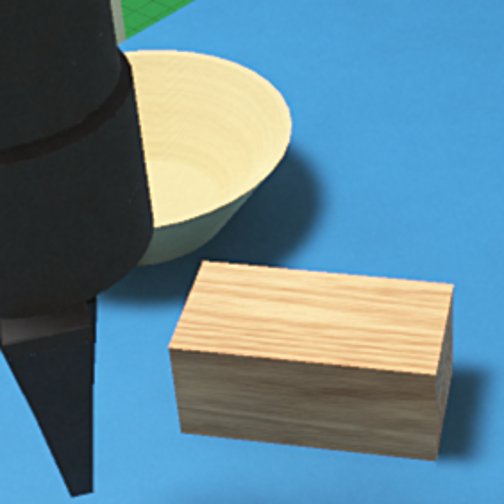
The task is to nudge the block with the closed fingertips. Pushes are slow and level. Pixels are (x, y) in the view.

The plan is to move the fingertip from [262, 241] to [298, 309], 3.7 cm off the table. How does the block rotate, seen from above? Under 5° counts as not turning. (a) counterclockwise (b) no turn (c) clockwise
a
